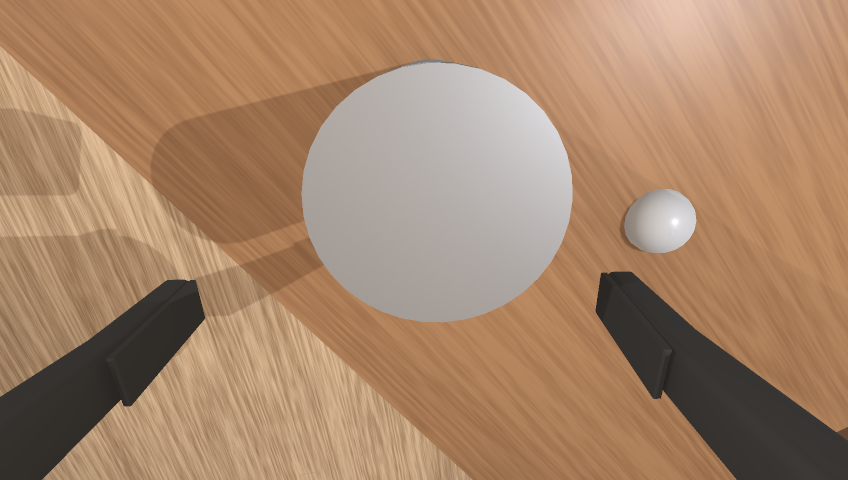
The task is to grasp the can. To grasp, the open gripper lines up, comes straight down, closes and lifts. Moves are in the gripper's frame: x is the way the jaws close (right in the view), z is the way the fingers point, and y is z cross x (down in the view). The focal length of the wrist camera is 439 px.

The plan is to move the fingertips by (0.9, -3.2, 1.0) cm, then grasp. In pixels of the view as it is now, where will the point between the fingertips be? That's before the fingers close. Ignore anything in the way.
(432, 160)

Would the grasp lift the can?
Yes.
